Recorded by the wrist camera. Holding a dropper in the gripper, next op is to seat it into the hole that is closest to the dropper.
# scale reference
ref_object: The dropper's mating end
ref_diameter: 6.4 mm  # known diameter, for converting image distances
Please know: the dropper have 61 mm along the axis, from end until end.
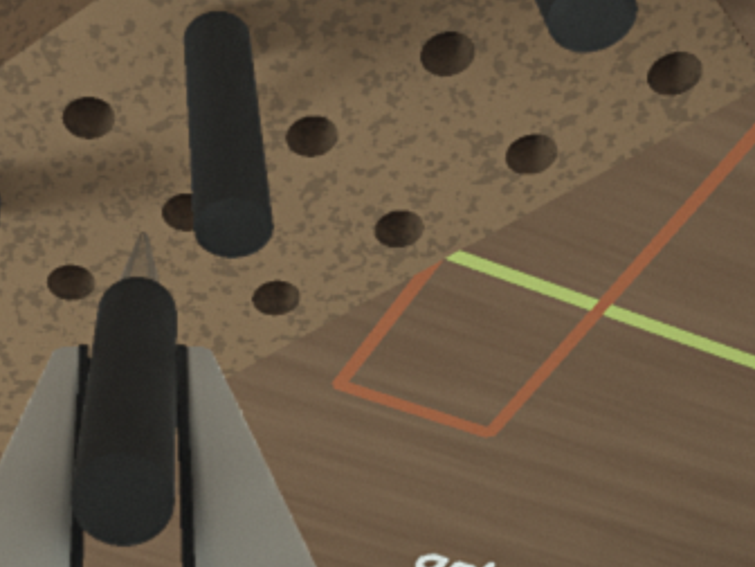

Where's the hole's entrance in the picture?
(88, 118)

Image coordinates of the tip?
(143, 236)

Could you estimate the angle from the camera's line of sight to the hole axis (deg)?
37

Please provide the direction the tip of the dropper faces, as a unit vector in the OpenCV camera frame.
[0.04, -0.23, 0.97]

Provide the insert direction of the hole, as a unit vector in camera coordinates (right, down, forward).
[0.00, -0.56, 0.83]

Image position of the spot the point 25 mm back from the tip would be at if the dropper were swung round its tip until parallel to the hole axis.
(144, 390)

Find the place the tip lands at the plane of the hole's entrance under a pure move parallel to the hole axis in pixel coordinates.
(142, 130)

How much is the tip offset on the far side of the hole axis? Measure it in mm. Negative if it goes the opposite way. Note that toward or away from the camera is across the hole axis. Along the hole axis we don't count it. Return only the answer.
2.1

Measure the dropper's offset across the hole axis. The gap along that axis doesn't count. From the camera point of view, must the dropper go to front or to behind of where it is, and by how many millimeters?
To front, 2.1 mm

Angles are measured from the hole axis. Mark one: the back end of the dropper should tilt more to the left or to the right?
right

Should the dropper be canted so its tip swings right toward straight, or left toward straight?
Left

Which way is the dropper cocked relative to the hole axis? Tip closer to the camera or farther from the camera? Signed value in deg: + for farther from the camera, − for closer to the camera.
21

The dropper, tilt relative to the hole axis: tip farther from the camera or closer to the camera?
Farther
